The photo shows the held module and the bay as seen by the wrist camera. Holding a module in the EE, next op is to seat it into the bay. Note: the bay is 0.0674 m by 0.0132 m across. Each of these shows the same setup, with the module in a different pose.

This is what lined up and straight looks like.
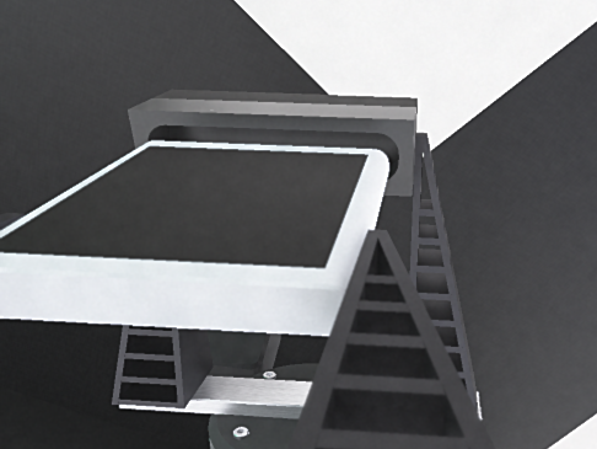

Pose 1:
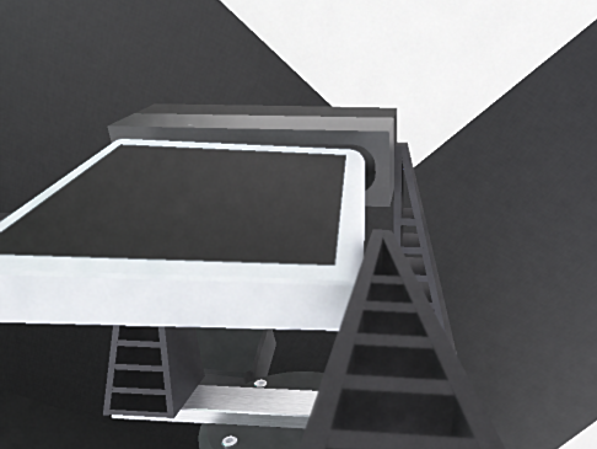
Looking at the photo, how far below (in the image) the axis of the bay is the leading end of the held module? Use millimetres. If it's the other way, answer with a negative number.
-3.6
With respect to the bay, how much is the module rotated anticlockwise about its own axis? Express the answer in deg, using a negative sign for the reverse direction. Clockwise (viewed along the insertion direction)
-4
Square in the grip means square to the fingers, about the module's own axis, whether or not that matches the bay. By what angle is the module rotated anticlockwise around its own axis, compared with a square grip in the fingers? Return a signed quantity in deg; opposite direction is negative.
-2
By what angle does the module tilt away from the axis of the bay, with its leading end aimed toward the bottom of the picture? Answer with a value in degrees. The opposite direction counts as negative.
0
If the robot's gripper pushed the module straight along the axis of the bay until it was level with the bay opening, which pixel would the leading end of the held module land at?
[248, 153]

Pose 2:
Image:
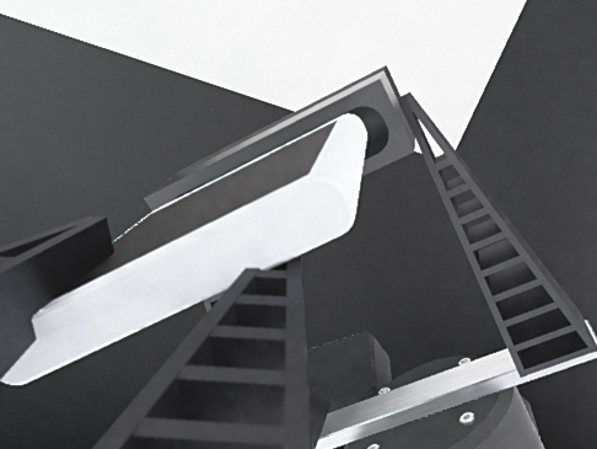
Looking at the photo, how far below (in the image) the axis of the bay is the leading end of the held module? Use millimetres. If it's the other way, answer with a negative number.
-1.6
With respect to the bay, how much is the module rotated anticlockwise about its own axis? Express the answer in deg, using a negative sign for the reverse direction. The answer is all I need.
0
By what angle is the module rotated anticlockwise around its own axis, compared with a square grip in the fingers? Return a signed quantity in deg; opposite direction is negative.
27
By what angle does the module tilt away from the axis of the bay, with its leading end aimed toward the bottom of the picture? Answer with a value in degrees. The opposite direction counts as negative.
4
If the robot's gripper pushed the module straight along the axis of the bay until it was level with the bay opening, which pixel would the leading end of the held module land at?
[263, 169]

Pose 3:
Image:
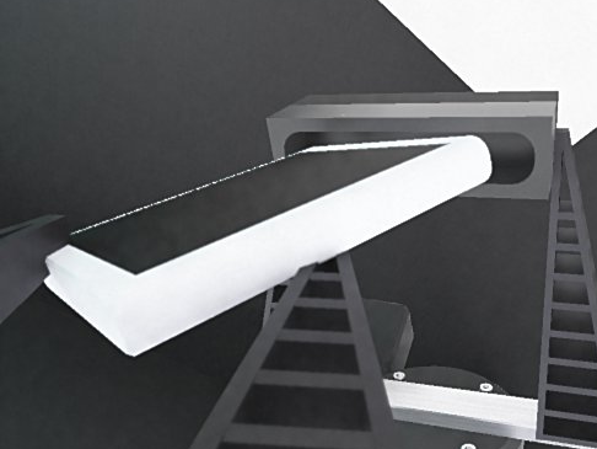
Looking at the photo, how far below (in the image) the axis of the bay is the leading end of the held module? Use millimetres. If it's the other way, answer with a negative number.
-5.1
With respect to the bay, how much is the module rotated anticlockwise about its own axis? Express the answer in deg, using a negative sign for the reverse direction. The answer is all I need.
12
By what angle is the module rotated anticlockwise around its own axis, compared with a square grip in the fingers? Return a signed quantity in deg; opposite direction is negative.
21
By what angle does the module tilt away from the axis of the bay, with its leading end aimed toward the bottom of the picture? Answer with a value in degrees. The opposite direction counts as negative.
-5
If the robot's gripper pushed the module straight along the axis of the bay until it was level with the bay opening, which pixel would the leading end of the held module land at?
[407, 138]
